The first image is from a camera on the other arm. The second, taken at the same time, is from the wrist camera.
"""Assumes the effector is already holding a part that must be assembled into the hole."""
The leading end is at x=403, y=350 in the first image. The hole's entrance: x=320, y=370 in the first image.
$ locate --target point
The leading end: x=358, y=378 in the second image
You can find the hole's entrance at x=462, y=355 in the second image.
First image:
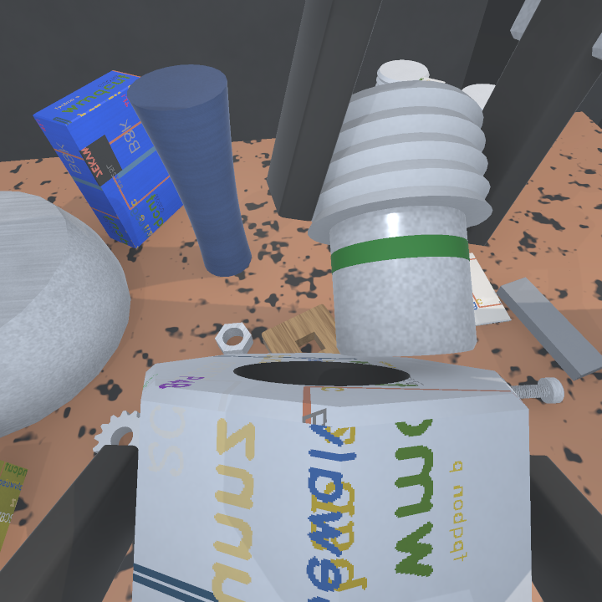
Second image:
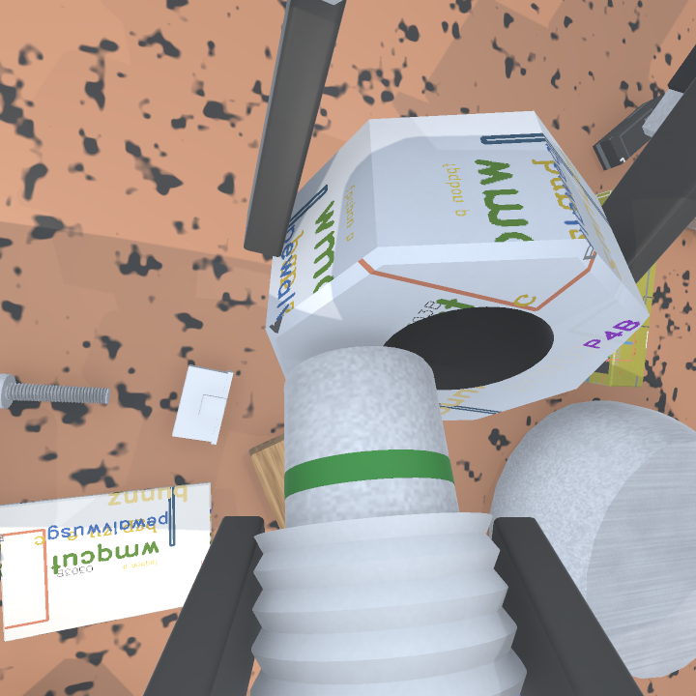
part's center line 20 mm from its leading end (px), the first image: x=396, y=257
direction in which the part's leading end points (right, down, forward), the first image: [0.06, 1.00, -0.08]
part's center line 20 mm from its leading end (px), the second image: x=368, y=486
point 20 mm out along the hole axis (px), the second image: x=480, y=460
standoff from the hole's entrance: 0.34 cm
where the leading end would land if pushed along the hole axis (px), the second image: x=357, y=363
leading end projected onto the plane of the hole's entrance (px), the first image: x=403, y=366

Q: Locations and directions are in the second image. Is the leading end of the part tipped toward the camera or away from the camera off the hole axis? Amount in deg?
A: toward, 3°

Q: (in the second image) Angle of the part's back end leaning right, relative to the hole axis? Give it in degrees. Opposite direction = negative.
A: 3

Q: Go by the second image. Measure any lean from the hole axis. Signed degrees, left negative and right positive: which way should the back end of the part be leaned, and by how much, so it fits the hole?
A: -3°

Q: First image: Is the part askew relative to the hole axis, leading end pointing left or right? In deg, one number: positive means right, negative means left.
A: 4
